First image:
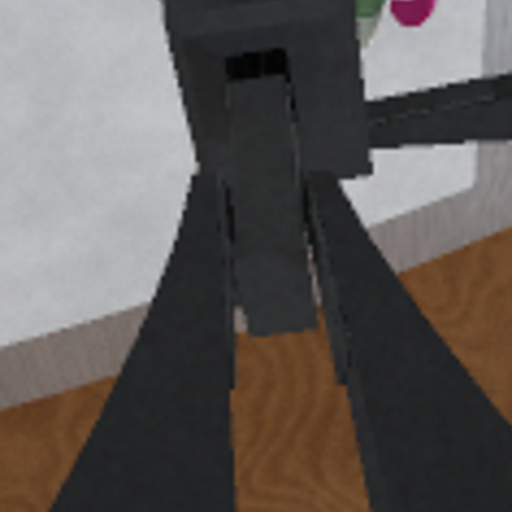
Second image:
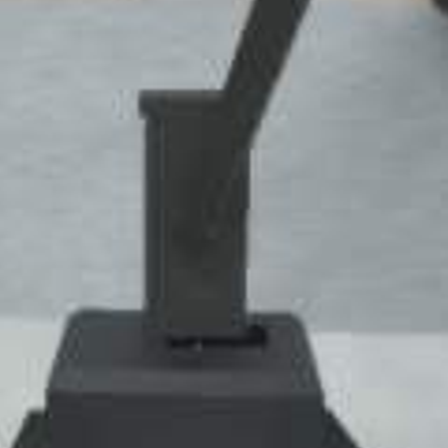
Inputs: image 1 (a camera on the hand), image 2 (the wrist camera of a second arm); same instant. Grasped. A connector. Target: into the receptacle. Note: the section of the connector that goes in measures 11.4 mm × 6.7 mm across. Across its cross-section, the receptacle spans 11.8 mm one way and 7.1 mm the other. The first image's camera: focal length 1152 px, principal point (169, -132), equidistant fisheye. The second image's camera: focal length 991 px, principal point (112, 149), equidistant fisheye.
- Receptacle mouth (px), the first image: (261, 91)
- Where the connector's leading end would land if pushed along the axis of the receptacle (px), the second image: (193, 333)
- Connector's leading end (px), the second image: (193, 327)
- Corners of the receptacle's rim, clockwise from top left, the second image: (166, 322), (265, 324), (270, 347), (165, 346)
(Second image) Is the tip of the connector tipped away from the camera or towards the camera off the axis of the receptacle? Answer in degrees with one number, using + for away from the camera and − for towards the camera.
-0.2
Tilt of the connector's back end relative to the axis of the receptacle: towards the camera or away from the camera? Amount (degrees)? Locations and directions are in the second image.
Away, 0.2°
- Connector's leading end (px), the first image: (263, 113)
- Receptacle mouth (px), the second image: (216, 335)
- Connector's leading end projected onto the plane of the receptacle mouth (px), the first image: (262, 108)
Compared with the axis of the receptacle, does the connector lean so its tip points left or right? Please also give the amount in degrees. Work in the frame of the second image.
0.0°
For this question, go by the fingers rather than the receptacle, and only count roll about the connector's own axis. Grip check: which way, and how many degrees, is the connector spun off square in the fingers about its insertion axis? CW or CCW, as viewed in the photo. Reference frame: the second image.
CCW 10.1°
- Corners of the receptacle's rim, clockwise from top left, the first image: (222, 56), (285, 47), (297, 123), (238, 132)
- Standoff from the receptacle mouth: 1 mm
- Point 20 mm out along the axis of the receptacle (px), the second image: (221, 165)
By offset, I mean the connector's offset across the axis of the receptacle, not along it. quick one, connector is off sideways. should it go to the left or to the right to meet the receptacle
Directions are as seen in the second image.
to the right
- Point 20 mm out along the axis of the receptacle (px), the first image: (272, 220)
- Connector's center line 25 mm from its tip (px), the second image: (198, 112)
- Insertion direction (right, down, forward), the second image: [0.00, 0.98, 0.21]
